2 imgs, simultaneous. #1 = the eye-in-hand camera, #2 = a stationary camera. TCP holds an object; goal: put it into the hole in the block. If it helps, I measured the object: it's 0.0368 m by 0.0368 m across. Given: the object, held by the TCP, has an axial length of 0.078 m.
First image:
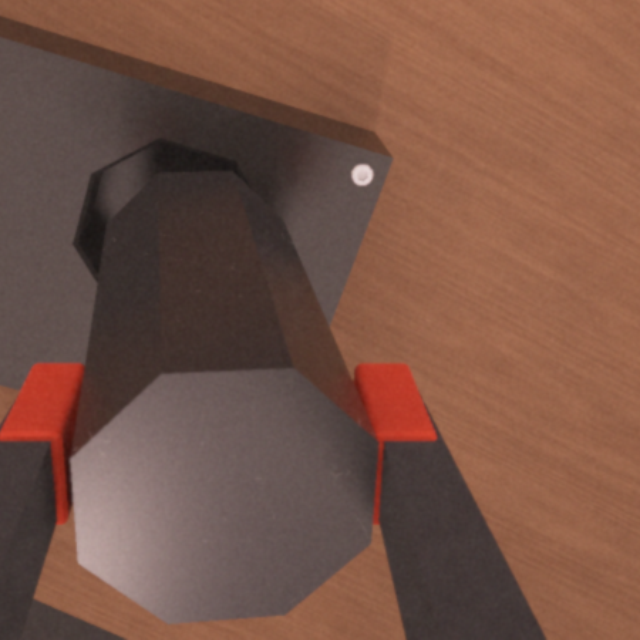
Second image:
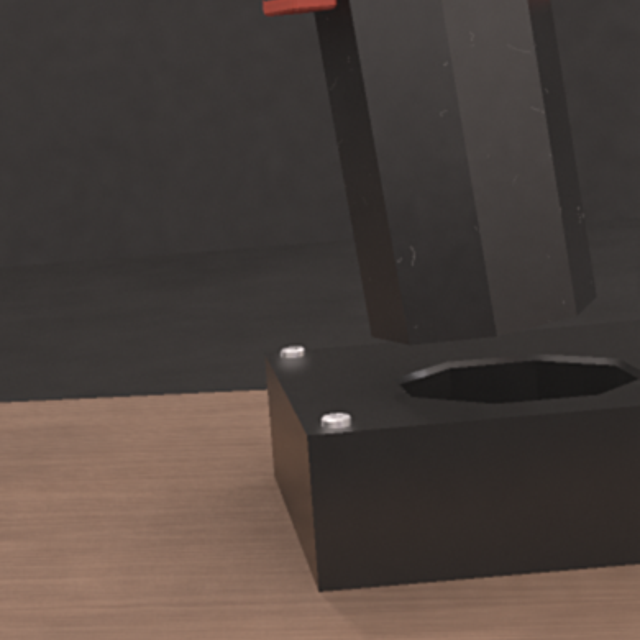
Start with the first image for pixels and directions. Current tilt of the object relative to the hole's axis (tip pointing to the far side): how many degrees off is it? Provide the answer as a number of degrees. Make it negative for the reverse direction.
-1
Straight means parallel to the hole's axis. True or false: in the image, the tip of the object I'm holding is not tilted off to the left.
False
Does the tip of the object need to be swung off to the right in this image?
Yes.
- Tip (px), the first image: (196, 255)
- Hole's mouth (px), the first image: (171, 235)
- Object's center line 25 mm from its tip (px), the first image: (202, 307)
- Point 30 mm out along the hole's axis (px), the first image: (159, 288)
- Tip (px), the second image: (483, 317)
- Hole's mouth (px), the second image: (517, 377)
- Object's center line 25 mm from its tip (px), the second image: (460, 179)
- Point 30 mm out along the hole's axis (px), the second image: (508, 211)
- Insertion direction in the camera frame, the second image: [0.09, 0.98, 0.16]
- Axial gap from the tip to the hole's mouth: 12 mm
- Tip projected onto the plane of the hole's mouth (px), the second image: (486, 381)
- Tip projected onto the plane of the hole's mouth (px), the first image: (198, 236)
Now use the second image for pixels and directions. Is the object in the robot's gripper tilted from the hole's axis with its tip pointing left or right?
Right
